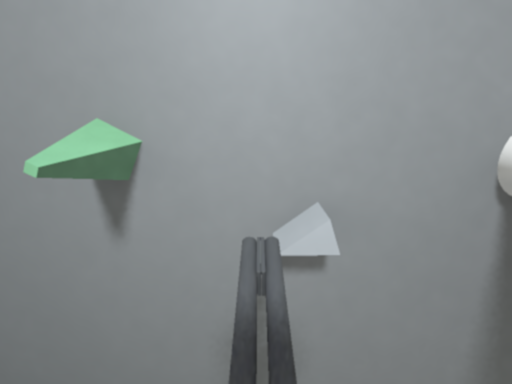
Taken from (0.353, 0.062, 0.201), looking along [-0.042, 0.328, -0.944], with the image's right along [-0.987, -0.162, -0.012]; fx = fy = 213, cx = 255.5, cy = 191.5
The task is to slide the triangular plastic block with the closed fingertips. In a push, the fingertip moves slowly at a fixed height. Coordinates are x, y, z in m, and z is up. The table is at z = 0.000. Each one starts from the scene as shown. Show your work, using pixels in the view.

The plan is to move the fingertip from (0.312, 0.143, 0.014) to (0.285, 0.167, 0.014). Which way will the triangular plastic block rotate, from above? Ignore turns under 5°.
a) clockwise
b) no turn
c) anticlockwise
Center of mass: (309, 232)
Path: (286, 212) to (308, 238)
Looking along the push, its line passes 0.006 m right of the center of mass.
Pushing on the right turns it counterclockwise.
Answer: c

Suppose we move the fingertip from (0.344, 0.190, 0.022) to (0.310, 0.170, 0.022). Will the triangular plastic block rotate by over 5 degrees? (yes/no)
Center of mass: (309, 232)
Path: (246, 253) to (284, 241)
The line of the push goes through the center of mass.
That leaves almost no lever to turn it.
Answer: no
